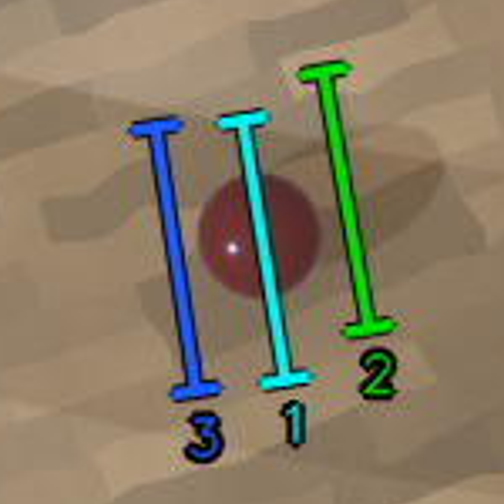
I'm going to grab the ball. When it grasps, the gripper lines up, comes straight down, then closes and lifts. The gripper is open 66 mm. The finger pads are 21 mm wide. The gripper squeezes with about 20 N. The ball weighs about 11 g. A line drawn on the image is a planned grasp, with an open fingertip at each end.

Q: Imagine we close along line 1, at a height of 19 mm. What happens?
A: It's held firmly, and lifts cleanly.
